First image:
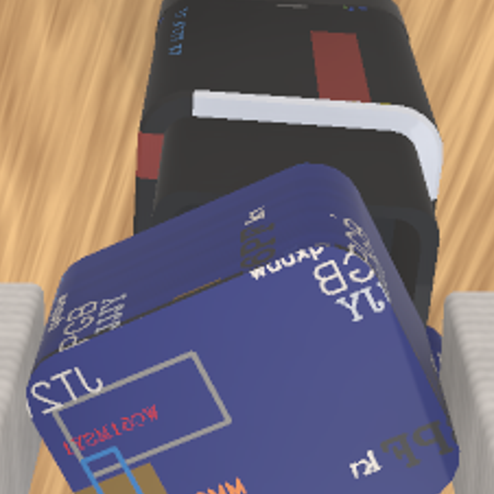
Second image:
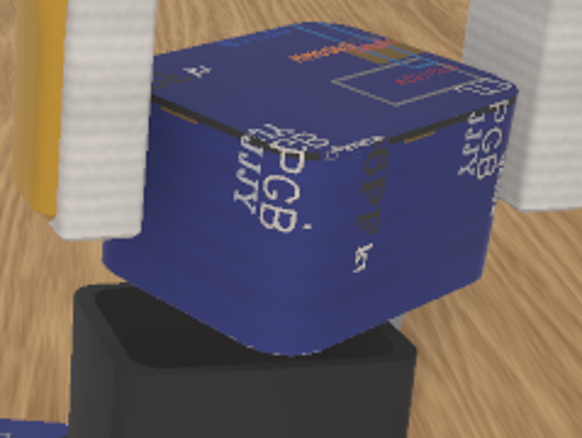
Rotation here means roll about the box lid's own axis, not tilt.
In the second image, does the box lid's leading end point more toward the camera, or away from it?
away

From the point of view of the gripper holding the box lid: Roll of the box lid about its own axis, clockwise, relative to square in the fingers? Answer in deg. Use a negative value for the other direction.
-26
